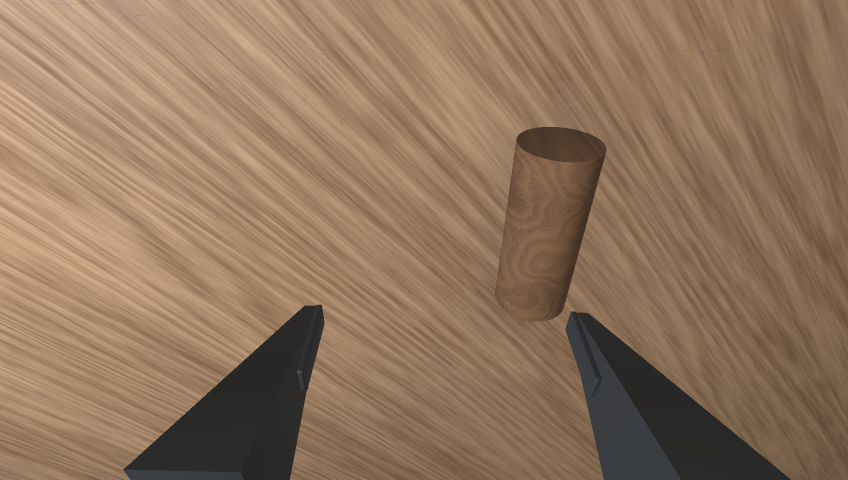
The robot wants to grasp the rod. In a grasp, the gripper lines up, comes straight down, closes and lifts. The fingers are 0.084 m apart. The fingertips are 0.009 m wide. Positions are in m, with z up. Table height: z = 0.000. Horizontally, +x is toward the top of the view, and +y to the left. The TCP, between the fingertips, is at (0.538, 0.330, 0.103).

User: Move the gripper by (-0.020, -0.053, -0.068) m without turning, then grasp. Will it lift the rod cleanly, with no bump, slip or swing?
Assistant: No.
